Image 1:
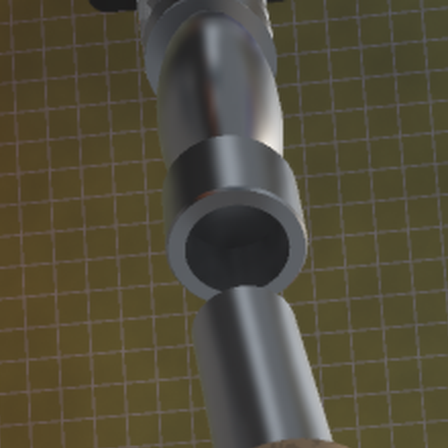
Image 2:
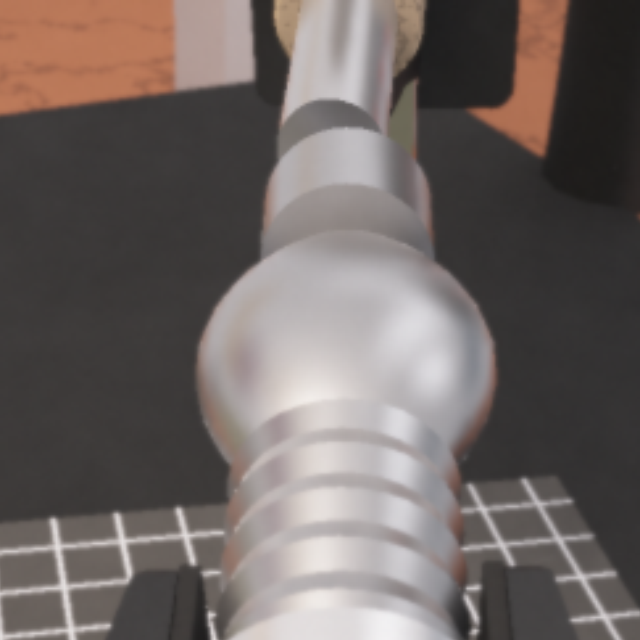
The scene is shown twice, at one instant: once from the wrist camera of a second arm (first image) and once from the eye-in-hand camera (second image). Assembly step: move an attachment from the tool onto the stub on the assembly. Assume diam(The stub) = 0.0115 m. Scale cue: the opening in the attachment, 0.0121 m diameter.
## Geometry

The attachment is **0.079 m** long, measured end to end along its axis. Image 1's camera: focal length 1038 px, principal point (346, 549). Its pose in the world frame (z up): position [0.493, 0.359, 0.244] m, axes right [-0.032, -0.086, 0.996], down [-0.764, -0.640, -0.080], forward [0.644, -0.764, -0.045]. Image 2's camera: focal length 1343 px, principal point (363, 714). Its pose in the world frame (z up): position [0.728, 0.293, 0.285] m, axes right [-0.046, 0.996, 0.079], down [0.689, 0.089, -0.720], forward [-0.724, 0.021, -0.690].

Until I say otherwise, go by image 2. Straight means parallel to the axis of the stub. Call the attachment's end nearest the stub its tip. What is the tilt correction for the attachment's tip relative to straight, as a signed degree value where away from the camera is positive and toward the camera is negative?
-4°
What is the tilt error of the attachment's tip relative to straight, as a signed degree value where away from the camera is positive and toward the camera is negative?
+4°
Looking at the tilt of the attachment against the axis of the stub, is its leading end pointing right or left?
Left
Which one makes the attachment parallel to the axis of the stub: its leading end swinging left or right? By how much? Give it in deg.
Right, 3°
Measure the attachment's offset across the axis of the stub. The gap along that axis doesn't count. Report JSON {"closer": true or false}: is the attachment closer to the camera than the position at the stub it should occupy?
{"closer": true}
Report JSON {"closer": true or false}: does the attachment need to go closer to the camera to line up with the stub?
{"closer": false}
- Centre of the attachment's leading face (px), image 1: (237, 250)
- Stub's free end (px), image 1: (244, 330)
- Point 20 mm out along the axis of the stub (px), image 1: (219, 232)
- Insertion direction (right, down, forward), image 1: [0.21, 0.74, -0.64]
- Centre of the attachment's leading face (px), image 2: (348, 206)
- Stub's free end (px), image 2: (331, 151)
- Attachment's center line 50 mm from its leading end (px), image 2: (343, 558)
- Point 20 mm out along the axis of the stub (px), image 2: (316, 268)
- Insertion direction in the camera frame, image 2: [0.06, -0.81, 0.59]
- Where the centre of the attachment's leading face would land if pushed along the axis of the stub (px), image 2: (355, 141)
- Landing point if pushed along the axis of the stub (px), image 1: (253, 310)
